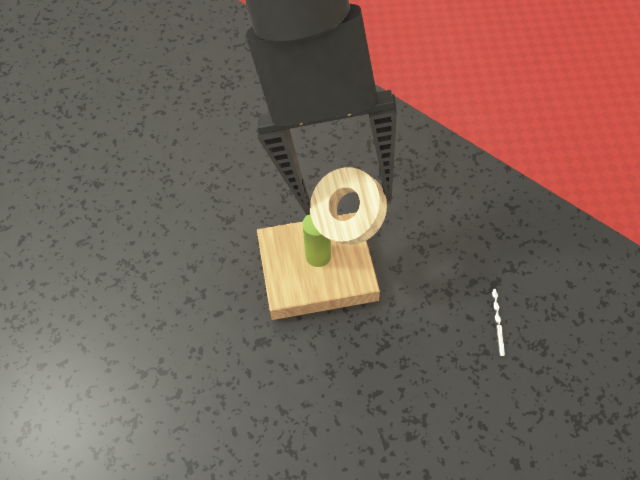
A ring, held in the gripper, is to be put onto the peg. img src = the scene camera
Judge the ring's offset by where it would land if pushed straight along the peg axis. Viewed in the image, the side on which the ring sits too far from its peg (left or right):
Right
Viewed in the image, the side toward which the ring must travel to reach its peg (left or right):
Left
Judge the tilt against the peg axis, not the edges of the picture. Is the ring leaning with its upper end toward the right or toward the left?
Its upper end is leaning toward the left.
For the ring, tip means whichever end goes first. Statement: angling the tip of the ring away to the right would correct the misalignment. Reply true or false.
false
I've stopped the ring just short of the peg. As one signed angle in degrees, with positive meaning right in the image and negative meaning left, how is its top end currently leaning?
-24°
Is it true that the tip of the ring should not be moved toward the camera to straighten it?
No
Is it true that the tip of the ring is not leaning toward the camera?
Yes
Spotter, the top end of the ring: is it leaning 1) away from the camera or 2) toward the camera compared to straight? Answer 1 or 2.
2
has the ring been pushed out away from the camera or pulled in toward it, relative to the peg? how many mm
pushed out away from the camera, 3.3 mm
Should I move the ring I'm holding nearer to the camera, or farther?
I should move it nearer.
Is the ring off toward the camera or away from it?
away
